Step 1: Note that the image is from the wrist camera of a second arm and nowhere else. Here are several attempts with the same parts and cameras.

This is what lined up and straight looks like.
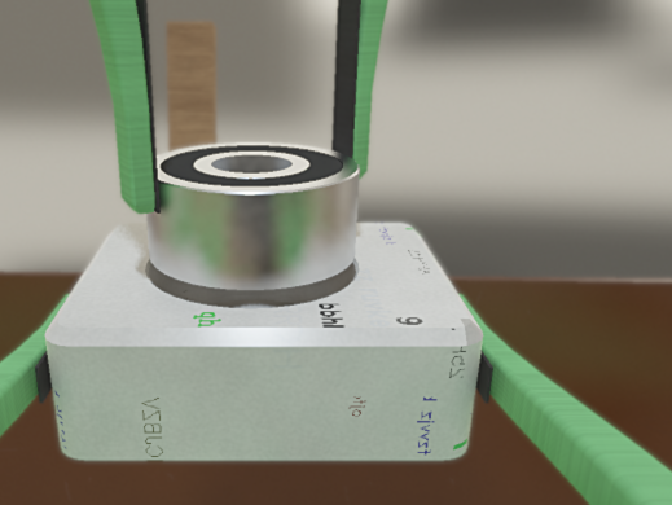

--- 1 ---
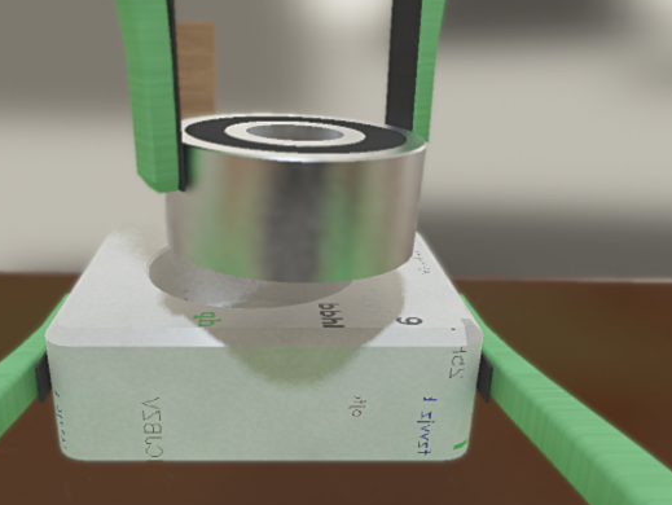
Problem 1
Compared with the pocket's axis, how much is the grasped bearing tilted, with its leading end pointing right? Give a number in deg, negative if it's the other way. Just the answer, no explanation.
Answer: -2
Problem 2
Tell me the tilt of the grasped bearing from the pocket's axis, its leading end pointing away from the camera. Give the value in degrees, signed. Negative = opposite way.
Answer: -1
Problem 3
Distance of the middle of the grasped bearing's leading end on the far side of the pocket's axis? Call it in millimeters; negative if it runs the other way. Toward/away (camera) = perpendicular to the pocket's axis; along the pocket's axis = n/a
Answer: -20.5
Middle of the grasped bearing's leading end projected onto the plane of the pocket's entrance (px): (288, 306)
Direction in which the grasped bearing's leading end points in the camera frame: [-0.04, 0.93, 0.38]

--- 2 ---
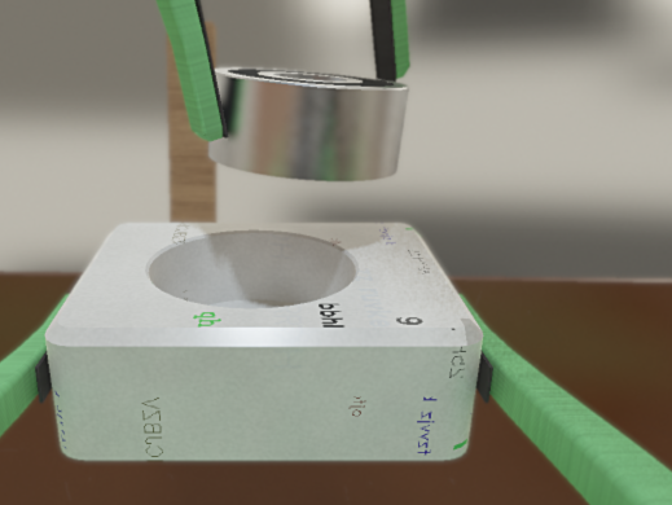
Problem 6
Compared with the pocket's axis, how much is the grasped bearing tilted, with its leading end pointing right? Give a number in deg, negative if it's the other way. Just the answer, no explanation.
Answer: -4
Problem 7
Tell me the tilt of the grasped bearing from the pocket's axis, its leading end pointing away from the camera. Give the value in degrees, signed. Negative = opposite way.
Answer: -2
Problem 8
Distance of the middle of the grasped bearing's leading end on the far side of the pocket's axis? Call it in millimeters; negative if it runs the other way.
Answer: 18.5
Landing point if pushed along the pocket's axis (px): (300, 234)
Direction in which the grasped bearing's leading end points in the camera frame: [-0.07, 0.93, 0.36]

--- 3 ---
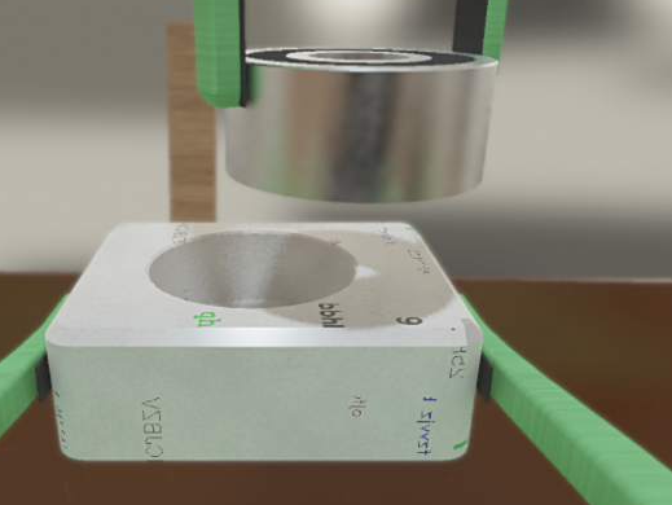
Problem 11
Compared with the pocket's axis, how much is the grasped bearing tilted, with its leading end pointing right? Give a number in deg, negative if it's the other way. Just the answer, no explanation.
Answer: 0
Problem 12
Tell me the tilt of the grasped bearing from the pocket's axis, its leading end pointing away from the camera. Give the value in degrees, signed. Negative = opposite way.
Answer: 0
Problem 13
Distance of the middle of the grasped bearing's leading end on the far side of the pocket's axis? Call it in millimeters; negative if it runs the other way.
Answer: -18.3
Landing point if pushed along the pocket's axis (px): (344, 303)
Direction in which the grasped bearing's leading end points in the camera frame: [-0.01, 0.92, 0.39]

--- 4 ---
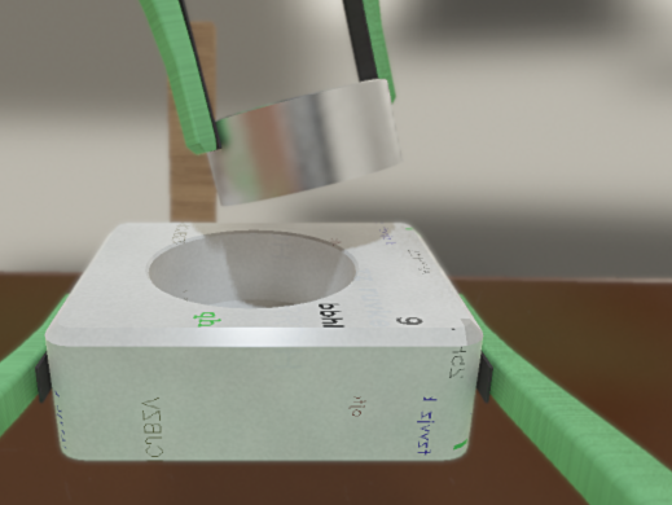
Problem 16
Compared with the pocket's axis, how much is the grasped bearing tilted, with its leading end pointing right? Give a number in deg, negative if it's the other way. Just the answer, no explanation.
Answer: 14
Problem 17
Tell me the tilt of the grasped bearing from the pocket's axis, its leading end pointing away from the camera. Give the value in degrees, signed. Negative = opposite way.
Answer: -11
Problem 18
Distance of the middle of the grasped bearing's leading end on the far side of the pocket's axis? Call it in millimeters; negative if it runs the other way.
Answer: 18.7
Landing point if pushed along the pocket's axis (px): (308, 234)
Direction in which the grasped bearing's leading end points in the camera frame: [0.24, 0.95, 0.19]

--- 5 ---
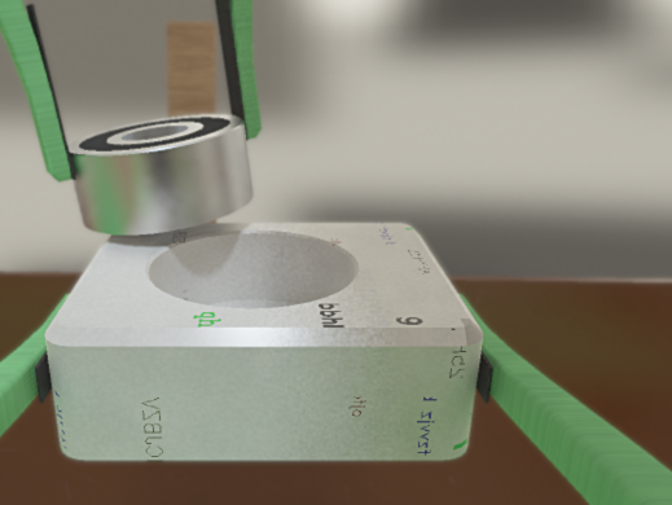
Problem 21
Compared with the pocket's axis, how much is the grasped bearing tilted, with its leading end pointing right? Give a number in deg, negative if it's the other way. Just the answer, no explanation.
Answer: 7
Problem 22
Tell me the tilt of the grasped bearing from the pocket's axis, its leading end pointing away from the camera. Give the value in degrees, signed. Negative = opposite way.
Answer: -1
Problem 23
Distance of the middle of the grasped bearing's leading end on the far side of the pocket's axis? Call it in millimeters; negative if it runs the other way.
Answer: 30.0
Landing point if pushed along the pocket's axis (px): (169, 220)
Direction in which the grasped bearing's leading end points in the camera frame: [0.13, 0.91, 0.39]

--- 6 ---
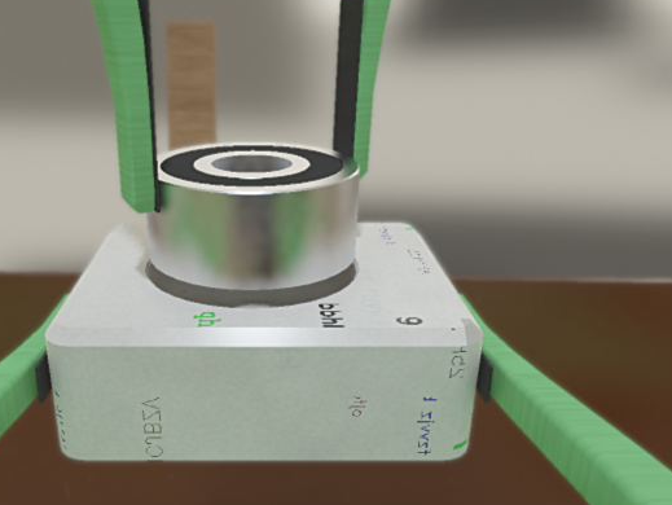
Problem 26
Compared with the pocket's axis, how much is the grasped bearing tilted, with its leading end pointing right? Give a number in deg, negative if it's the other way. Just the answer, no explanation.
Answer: 0
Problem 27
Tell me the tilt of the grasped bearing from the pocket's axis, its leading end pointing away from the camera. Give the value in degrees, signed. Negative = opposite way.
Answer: 0
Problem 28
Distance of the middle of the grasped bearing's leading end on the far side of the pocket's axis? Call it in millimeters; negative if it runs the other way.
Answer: 0.0
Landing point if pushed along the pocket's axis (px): (252, 263)
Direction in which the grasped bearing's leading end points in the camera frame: [0.00, 0.92, 0.39]

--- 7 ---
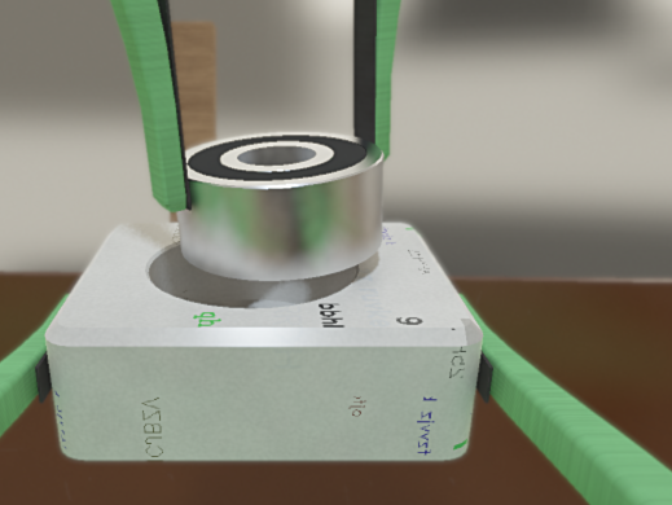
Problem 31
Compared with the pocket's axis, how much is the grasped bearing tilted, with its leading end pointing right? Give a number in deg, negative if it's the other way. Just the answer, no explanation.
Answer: 3
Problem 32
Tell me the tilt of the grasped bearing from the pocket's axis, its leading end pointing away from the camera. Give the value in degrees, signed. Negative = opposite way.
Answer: 2
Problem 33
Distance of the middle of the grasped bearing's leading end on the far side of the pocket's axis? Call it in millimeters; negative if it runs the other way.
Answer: 3.7
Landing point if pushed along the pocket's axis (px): (280, 257)
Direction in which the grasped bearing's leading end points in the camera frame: [0.06, 0.90, 0.42]
